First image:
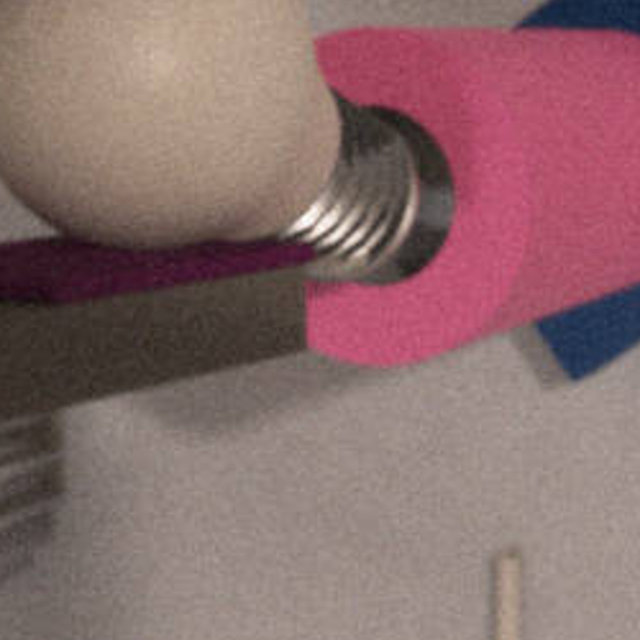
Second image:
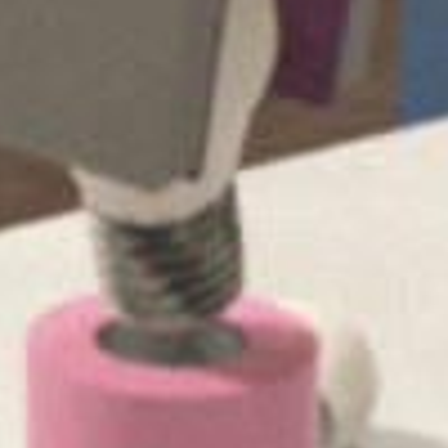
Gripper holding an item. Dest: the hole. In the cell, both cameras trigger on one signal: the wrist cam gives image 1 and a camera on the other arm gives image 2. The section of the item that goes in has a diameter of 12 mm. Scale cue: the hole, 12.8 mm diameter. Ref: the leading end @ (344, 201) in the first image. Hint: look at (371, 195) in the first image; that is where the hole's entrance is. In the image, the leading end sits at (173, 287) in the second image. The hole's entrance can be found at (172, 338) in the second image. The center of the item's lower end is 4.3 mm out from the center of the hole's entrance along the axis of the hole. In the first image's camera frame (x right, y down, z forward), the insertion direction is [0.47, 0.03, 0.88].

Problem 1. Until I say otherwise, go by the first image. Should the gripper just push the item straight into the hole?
Not yet. Swing the item's back end 21° toward the bottom of the picture, pivoting on its leading end. Then slide it straight in.
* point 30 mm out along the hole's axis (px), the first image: (146, 231)
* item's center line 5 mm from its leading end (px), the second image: (166, 239)
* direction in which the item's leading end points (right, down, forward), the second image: [0.16, 0.75, 0.64]
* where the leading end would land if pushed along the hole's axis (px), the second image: (172, 337)
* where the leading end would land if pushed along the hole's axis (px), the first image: (371, 197)

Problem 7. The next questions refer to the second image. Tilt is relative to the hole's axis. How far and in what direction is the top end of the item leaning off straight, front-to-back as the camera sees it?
20° toward the camera

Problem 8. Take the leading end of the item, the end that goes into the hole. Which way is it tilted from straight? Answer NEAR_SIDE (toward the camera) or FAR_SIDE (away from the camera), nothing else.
FAR_SIDE
